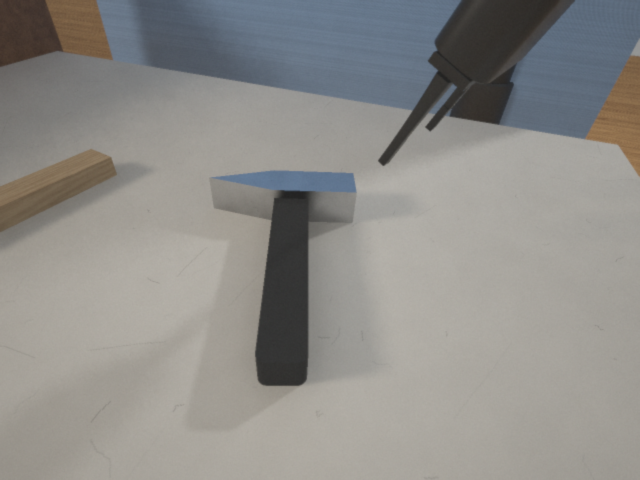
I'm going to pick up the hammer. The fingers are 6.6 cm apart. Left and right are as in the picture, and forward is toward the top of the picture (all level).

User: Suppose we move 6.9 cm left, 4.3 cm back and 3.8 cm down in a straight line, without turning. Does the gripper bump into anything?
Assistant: No
